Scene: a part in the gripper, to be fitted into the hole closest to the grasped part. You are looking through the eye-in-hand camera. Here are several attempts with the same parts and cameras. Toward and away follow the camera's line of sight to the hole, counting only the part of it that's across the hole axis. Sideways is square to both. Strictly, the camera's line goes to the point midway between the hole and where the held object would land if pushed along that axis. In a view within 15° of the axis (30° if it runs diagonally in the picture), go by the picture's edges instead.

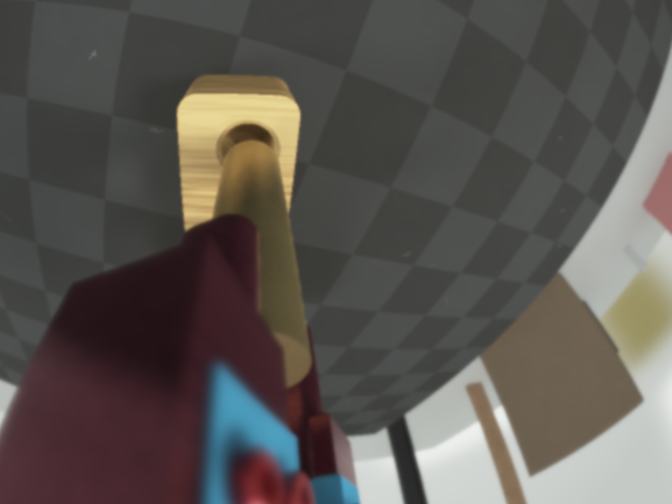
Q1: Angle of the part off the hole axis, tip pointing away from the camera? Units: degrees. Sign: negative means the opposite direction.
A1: +4
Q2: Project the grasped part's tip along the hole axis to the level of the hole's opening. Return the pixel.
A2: (250, 154)

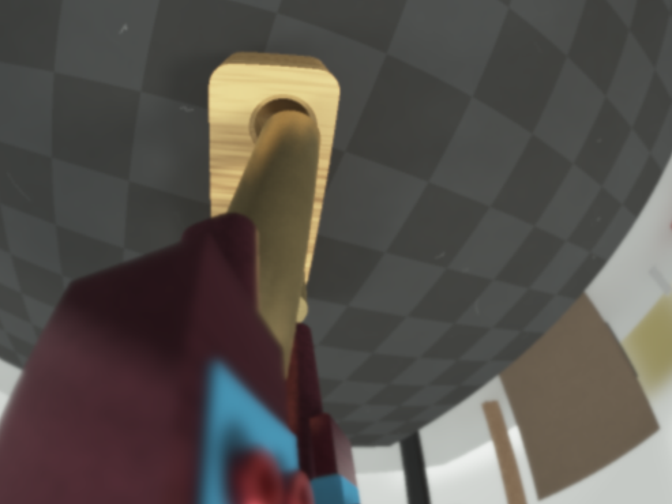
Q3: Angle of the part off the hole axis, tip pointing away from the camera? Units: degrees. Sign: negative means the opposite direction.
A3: -6
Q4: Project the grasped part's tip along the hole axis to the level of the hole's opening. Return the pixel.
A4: (290, 130)

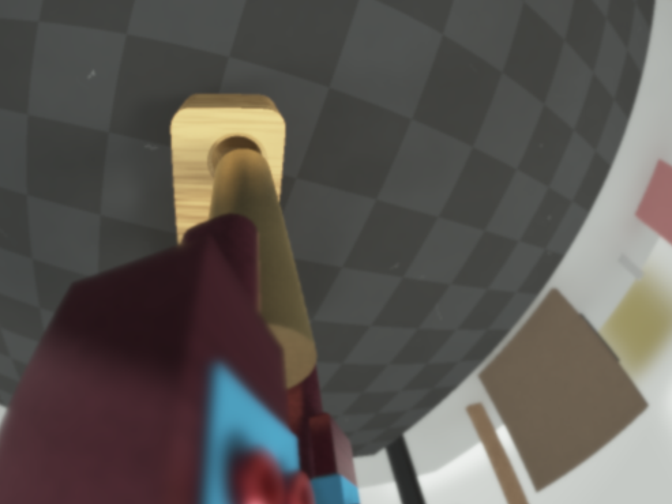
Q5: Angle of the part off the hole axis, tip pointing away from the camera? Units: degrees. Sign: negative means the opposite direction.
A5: +1
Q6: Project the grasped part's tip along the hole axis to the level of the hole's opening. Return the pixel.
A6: (242, 159)

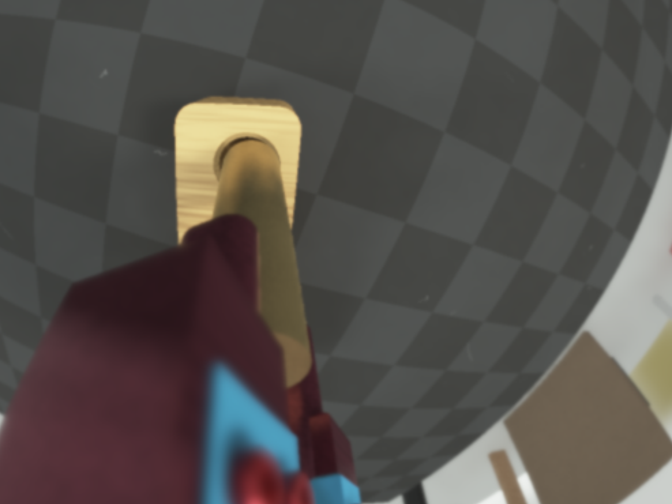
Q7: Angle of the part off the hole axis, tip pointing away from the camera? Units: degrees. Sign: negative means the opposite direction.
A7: -7
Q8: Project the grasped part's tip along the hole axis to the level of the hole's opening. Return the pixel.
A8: (251, 165)

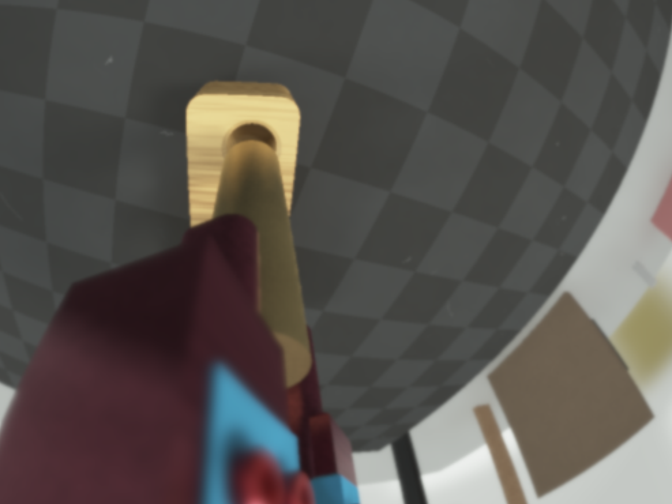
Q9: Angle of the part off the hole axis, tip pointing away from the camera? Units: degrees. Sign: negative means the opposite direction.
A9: 0
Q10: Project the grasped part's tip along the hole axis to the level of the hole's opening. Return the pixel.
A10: (251, 148)

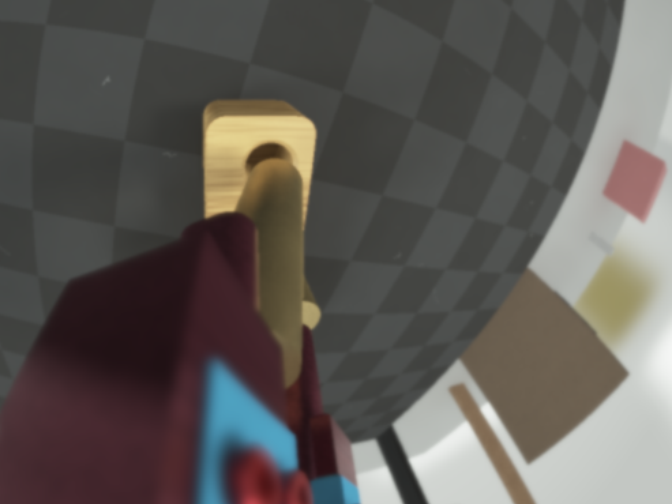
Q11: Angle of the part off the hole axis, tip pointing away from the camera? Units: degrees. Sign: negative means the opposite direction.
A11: +12
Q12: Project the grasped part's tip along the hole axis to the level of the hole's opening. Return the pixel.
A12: (264, 165)

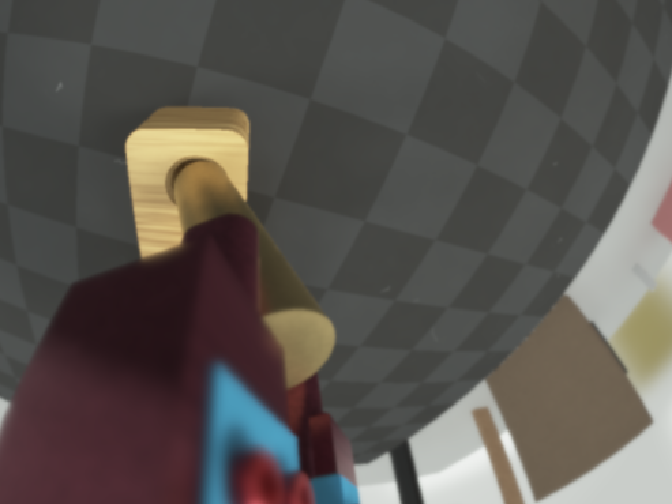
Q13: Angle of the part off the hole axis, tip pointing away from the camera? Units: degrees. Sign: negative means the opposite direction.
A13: +12
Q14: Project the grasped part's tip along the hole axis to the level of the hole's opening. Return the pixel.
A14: (203, 183)

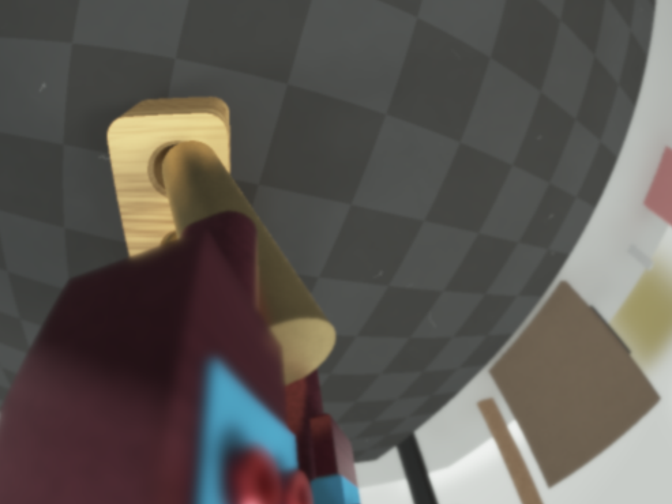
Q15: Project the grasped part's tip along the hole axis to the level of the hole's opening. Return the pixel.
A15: (193, 160)
